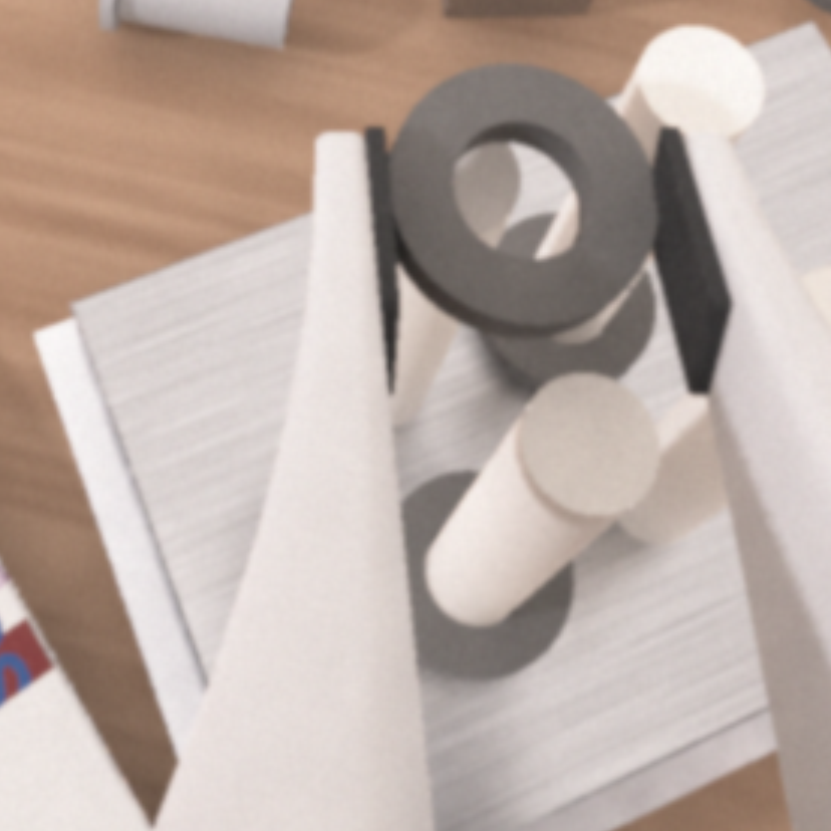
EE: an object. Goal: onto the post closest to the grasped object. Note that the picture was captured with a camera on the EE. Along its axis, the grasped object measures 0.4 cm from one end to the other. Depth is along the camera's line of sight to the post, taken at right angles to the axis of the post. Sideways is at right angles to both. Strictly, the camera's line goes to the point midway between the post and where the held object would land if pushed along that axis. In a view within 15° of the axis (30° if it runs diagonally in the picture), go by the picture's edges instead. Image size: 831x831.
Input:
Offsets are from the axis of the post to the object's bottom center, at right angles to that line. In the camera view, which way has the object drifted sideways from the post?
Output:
To the right
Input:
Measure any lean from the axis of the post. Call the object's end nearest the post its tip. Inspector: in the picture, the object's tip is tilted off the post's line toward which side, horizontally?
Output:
Left
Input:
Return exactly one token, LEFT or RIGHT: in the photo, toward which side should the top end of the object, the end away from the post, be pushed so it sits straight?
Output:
LEFT
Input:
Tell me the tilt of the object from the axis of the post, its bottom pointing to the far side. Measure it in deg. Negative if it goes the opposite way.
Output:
0
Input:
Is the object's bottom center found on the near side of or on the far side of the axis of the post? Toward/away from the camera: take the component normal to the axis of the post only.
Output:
Near side
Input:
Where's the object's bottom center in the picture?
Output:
(510, 207)
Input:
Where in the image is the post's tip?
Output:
(457, 175)
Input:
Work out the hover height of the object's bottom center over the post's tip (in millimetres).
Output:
3.2
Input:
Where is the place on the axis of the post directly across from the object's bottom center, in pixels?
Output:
(462, 159)
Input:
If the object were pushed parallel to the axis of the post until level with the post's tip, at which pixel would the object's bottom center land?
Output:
(503, 222)
